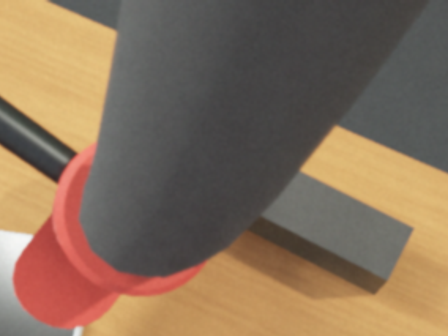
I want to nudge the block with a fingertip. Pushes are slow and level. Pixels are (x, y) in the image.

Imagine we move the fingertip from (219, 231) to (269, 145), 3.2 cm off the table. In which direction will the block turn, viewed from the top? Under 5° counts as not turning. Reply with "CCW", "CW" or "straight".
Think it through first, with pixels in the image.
In the image, it goes mostly up.
The center of mass is at (317, 225). Projected to the push's height, it's at (318, 221).
The push's line passes left of the center of mass.
Pushing up, left of the center of mass, turns it clockwise.
Answer: CW
